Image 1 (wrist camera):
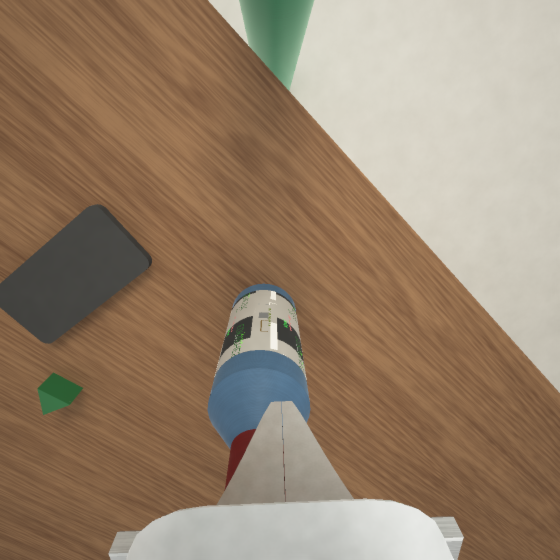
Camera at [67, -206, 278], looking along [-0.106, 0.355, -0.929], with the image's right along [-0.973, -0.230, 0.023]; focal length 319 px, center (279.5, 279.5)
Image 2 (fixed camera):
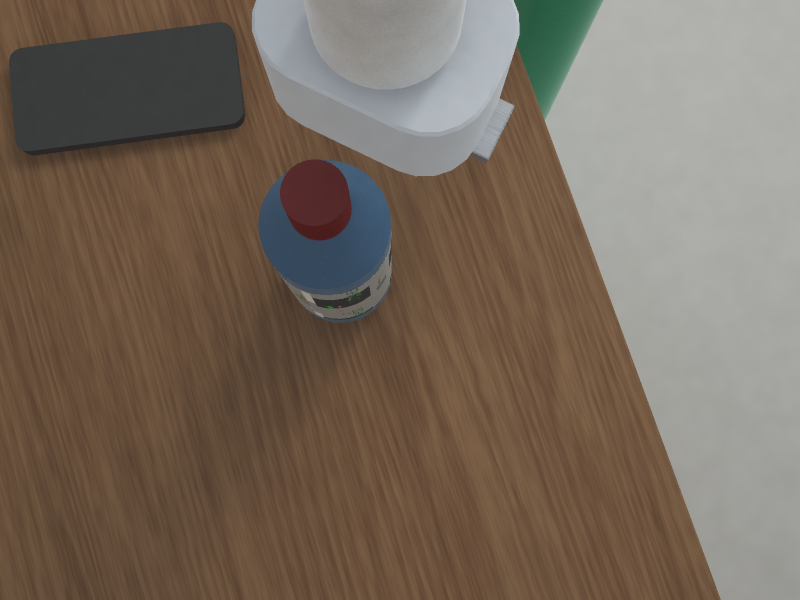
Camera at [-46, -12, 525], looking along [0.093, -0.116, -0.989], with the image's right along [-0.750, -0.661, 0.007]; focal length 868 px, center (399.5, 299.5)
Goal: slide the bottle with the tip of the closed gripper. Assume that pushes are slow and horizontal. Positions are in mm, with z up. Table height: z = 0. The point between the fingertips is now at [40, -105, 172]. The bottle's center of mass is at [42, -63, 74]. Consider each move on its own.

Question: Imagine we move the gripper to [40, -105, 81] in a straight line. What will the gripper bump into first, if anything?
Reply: The bottle

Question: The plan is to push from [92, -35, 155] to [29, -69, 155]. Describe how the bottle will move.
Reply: It starts to tip over.

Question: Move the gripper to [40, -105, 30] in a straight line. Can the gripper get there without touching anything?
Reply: No.
